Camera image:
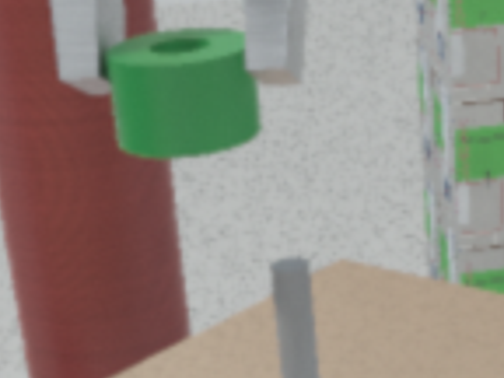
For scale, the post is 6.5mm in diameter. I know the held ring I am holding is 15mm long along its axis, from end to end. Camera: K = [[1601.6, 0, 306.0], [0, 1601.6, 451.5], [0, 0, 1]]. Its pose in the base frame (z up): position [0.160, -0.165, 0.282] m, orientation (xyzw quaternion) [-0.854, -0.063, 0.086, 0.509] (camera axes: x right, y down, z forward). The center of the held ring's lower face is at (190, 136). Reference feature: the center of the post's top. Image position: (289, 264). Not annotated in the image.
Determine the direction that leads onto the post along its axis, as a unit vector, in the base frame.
[0.00, 0.00, -1.00]
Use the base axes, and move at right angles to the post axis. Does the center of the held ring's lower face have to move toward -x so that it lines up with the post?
no
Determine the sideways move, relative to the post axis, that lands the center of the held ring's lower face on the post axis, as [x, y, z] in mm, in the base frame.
[15.1, -3.0, 0.0]
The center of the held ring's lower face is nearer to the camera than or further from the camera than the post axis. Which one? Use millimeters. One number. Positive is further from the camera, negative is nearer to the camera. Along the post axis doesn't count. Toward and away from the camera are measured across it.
6.9
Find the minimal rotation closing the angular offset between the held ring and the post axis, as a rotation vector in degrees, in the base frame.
[0, 0, 0]
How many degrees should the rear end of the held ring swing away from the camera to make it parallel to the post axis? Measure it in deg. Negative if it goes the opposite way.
0.0
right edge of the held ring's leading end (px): (262, 129)
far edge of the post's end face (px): (288, 257)
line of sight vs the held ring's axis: 73.7°
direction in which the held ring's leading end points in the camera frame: [0.08, 0.88, 0.47]
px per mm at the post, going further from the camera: 2.2
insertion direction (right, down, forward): [0.08, 0.88, 0.47]
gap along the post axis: 20.9 mm
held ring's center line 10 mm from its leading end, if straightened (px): (183, 75)
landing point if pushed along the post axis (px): (205, 258)
